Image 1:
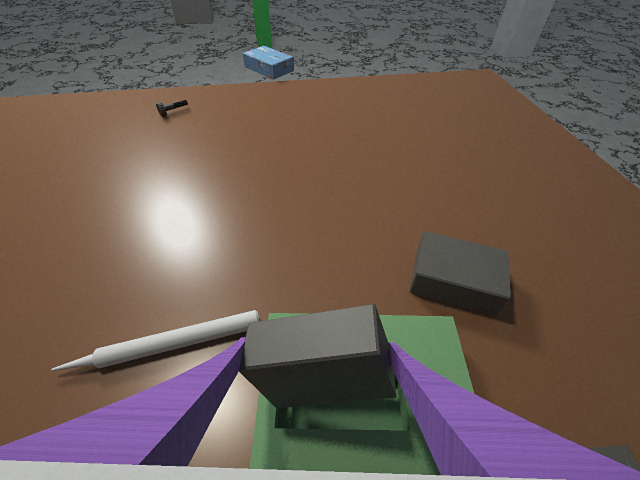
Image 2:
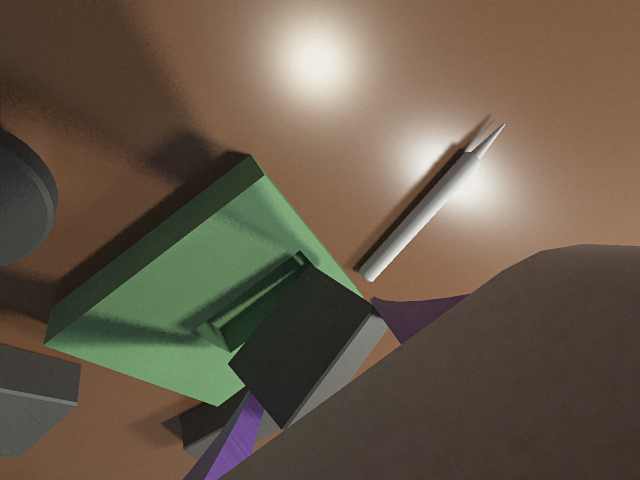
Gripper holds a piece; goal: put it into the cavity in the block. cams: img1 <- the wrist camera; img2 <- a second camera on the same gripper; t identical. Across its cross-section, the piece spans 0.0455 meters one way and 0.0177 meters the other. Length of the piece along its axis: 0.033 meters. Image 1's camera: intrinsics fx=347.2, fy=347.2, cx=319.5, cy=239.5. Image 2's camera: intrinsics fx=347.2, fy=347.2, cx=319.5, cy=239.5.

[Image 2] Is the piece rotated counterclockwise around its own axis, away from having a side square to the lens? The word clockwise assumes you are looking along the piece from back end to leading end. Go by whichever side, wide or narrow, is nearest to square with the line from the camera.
Yes
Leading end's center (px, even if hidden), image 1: (334, 380)
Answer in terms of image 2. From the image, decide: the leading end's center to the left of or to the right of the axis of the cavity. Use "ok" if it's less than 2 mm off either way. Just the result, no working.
Right
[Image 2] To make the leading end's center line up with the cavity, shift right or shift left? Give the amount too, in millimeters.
4.1 mm left
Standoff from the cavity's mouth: 8.8 mm
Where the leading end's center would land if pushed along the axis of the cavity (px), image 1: (333, 388)
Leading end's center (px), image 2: (281, 319)
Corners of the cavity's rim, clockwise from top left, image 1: (279, 367), (401, 369), (410, 430), (274, 428)
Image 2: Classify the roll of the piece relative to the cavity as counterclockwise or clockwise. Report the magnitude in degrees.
1° clockwise
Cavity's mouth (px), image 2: (262, 305)
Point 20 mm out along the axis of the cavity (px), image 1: (345, 377)
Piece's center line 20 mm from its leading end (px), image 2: (315, 350)
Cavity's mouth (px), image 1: (341, 397)
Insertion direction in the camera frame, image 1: [-0.02, 0.67, 0.74]
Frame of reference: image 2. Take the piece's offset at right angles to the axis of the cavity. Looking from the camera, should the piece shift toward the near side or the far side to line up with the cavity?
Near side
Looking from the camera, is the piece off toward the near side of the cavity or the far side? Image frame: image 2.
Far side
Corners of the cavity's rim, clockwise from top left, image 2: (191, 332), (300, 250), (327, 280), (230, 353)
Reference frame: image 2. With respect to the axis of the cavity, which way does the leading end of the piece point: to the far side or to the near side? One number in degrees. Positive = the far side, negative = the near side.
2
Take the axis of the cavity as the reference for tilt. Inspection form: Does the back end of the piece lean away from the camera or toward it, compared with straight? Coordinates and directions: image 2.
The back end leans 2° toward the camera.
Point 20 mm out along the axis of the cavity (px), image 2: (279, 344)
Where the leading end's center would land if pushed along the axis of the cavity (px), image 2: (273, 303)
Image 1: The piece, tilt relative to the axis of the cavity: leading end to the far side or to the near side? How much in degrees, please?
1° to the near side
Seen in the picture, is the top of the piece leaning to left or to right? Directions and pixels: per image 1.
left
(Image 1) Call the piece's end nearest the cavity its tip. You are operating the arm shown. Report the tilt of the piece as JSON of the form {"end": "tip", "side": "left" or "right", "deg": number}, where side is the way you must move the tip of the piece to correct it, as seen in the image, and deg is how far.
{"end": "tip", "side": "left", "deg": 19}
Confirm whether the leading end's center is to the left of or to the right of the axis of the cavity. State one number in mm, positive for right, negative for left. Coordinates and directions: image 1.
-3.7
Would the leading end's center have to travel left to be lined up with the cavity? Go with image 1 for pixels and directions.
No
